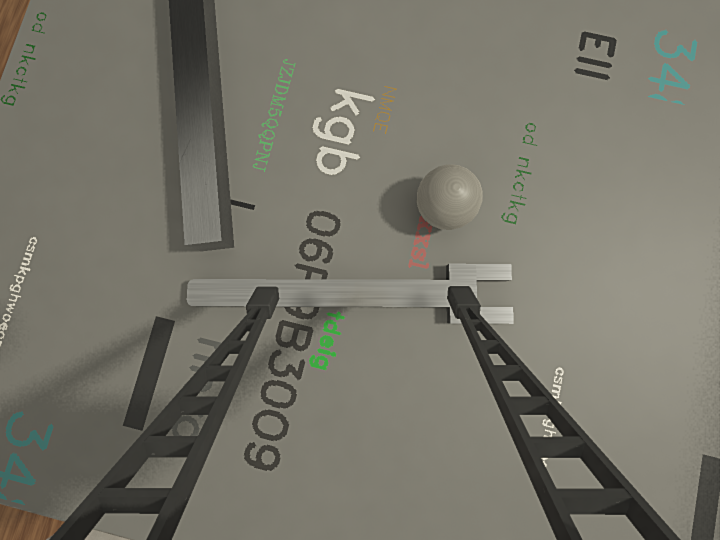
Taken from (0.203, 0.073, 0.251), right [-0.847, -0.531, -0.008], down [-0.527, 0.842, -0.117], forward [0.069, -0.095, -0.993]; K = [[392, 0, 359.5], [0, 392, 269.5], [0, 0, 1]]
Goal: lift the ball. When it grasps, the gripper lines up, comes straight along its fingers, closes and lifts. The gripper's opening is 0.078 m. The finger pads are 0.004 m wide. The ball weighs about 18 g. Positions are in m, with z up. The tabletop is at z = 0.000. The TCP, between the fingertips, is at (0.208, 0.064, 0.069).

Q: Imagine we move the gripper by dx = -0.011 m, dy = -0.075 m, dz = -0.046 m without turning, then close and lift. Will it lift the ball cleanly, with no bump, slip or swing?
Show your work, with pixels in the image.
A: Open fingertips: (379, 200) and (510, 199)
Their height above the table: 0.023 m
Way in: clear.
The fingers overlap it by 0.015 m from their tips.
Width at the pads: 0.036 m
Once gripped, the pads press on it about 15° from head-on.
Weight: about 18 g
Center of mass: (448, 197)
The pads can hold that.
Answer: Yes

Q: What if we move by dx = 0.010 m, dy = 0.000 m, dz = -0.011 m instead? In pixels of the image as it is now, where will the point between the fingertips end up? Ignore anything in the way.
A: (346, 283)

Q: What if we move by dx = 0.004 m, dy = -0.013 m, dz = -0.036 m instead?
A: (368, 273)
